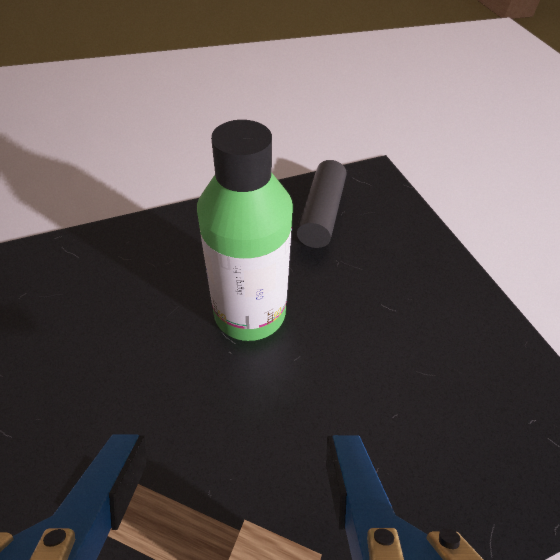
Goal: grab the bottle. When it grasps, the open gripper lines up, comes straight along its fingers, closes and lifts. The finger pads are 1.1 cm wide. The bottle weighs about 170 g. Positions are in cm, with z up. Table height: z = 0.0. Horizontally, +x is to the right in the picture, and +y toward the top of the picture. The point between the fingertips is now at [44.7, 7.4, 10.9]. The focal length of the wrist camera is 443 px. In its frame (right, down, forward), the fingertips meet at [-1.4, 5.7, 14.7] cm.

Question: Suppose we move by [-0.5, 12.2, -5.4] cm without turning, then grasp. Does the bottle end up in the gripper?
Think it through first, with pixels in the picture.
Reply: Open fingertips: [194, 269] and [295, 271]
Their height above the table: 5.5 cm
Way in: clear.
The fingers overlap it by 2.5 cm from their tips.
Width at the pads: 4.8 cm
Once gripped, the pads press on it about 15° from head-on.
Weight: about 170 g
Center of mass: [247, 253]
The pads can hold that.
Answer: Yes

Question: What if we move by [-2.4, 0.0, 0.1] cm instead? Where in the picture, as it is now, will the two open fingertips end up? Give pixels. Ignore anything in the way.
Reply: [71, 448] and [254, 449]

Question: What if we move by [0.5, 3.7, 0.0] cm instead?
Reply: [178, 351] and [334, 352]

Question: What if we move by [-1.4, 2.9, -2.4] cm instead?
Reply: [137, 397] and [283, 398]

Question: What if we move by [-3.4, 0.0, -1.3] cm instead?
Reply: [55, 461] and [226, 461]

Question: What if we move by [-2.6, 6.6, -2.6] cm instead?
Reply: [127, 323] and [256, 324]

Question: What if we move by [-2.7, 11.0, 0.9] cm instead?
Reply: [128, 203] and [256, 205]
